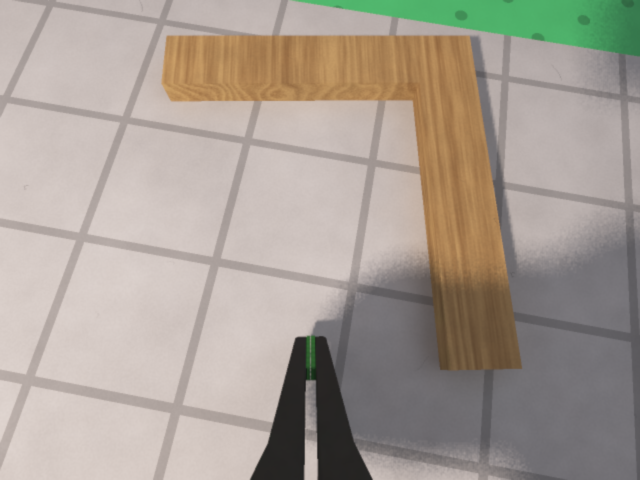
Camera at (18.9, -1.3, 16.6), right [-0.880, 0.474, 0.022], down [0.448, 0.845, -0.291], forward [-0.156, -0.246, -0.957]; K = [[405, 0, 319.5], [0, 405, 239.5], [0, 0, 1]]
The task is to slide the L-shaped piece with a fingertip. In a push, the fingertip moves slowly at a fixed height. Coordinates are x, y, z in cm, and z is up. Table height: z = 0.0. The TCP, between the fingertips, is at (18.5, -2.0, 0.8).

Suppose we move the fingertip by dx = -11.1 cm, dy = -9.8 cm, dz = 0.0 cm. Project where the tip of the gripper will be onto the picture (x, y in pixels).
(419, 43)

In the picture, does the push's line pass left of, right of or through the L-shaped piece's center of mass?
Through it

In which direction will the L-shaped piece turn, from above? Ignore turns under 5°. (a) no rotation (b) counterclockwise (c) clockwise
a
